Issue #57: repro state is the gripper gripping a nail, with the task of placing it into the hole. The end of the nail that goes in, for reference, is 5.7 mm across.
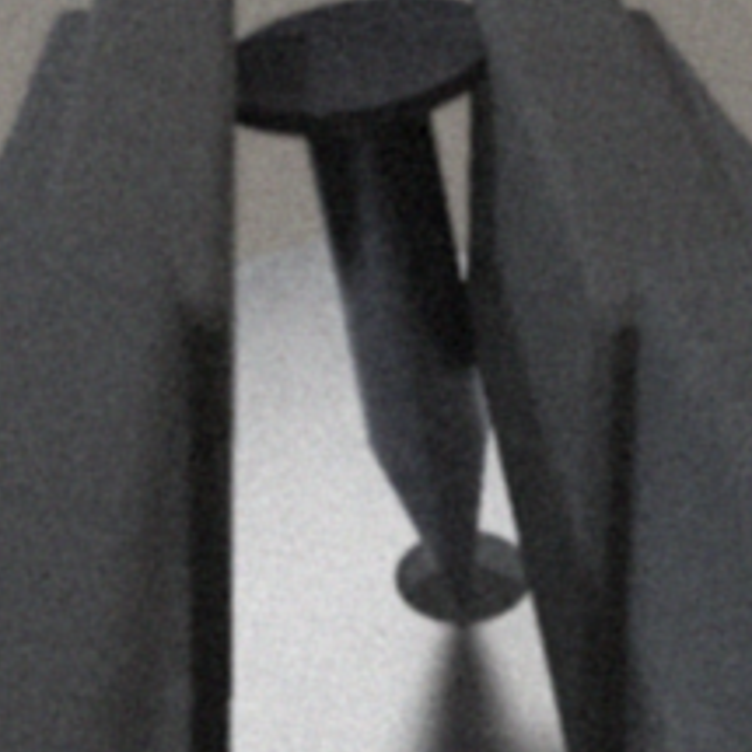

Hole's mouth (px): (462, 575)
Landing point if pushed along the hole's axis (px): (462, 603)
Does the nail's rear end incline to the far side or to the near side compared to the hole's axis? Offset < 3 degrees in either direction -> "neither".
neither
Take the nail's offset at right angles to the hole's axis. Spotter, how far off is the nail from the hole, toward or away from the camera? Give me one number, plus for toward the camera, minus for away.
+1.8 mm
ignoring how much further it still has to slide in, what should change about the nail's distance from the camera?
make it farther
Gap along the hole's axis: 0.2 mm
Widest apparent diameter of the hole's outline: 138 px
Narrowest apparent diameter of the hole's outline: 96 px
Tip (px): (462, 599)
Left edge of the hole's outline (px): (393, 580)
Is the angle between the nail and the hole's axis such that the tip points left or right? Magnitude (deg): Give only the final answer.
Right, 5 degrees
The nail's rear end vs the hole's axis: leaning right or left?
Left
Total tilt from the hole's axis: 5 degrees
